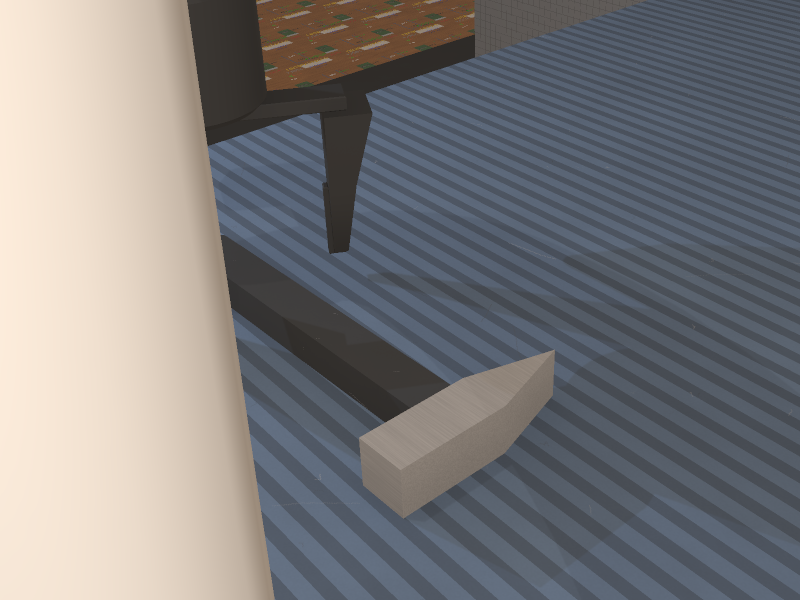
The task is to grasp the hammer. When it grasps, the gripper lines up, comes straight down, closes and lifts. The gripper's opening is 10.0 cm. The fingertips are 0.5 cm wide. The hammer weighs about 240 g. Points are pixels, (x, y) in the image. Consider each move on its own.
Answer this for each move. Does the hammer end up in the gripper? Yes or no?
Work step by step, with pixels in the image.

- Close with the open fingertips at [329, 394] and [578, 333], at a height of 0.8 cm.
Way in: clear.
The fingers overlap it by 0.8 cm from their tips.
Width at the pads: 1.8 cm
Once gripped, the pads press on it about 5° from head-on.
Weight: about 240 g
Center of mass: [436, 418], 3.2 cm horizontally from the middle of where it's gripped
The pads can hold that.
Answer: Yes

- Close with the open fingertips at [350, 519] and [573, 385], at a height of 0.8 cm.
Way in: clear.
The fingers overlap it by 1.3 cm from their tips.
They meet a corner or a slope.
That's too steep for friction to hold.
Answer: No

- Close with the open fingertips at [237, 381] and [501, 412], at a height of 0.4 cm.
Way in: a finger hits the hammer at [506, 379].
Answer: No
